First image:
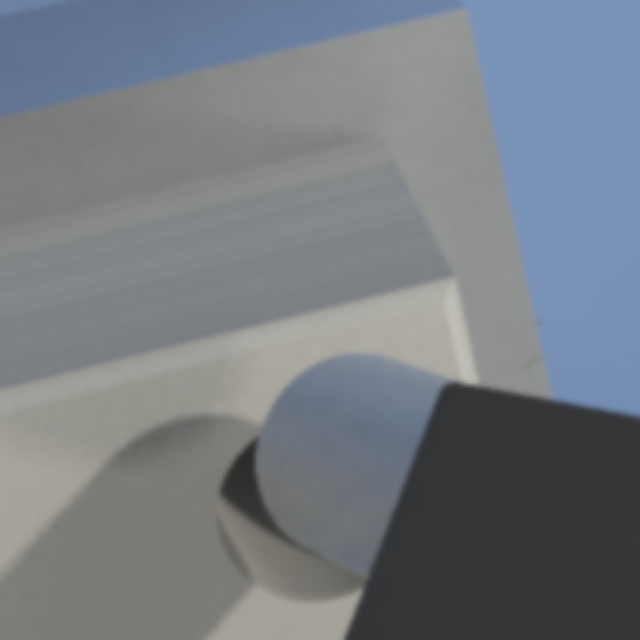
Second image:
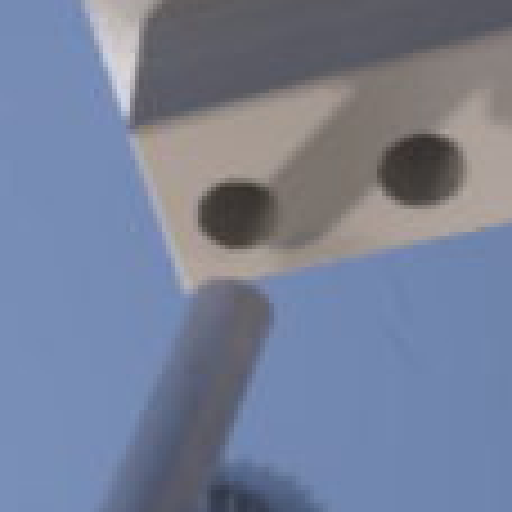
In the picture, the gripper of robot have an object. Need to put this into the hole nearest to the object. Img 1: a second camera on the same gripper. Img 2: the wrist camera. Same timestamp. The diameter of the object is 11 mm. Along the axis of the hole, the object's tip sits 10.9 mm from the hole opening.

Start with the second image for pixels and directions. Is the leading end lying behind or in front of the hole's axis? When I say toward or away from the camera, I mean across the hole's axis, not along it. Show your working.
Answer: The second image: leading end at (235, 301), hole at (238, 215)
The first image: leading end at (345, 451), hole at (315, 509)
Let g be the gap along the axis, d the offset away from the second image's camera, and s the offset to the right in the second image
s ≈ -0.1 mm
In the second image it looks 11.6 mm out along the axis: 0.5 g + 0.86 d = 11.6
In the first image it looks -2.5 mm out along the axis: 0.34 g - 0.89 d - 0.3 s = -2.5
Solving: g = 11.0 mm, d = 7.1 mm
=> behind
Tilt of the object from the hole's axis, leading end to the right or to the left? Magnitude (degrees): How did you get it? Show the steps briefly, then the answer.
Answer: Leading end at (235, 301)
30 mm back along its center line: (170, 460)
If it were straight, that would be at (232, 437)
The difference has a component of 61.1 px to the left
At about 8.5 px/mm, that's 61.1 / 8.5 = 7.2 mm
Its rear end leans asin(7.2 / 30) = 14° that way, so its leading end points to the right
=> 14° right
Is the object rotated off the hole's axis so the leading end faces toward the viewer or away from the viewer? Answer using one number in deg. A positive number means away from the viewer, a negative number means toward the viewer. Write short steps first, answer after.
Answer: Leading end at (235, 301)
30 mm back along its center line: (170, 460)
If it were straight, that would be at (232, 437)
The difference has a component of 31.4 px away from the viewer
At about 6.51 px/mm, that's 31.4 / 6.51 = 4.8 mm
Its rear end leans asin(4.8 / 30) = 9° that way, so its leading end points toward the viewer
=> -9
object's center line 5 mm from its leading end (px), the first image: (378, 465)
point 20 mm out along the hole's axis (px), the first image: (352, 637)
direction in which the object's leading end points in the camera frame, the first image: [-0.46, -0.07, 0.88]
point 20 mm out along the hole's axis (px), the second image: (236, 294)
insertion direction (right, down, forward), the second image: [0.20, -0.56, 0.81]
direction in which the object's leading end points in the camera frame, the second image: [0.41, -0.66, 0.63]
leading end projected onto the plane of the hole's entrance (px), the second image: (236, 258)
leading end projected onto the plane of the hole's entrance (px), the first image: (325, 391)
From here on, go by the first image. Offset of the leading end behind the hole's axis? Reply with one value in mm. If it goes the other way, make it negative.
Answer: -6.6
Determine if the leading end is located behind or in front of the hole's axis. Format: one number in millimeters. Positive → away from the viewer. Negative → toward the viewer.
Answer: -6.6
